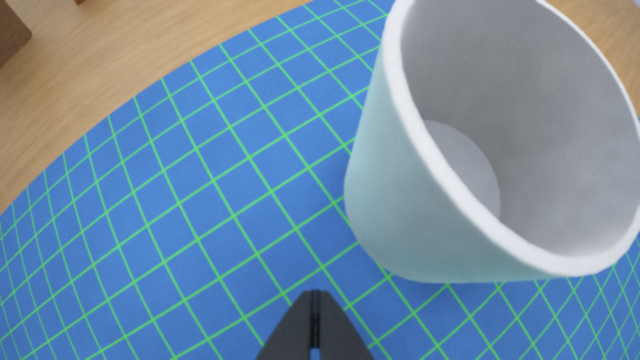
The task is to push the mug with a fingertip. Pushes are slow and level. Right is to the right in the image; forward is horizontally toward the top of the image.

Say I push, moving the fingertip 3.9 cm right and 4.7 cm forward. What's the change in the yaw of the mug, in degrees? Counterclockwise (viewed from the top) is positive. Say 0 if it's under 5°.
-12

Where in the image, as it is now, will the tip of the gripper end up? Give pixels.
[401, 197]

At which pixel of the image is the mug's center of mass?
[477, 166]
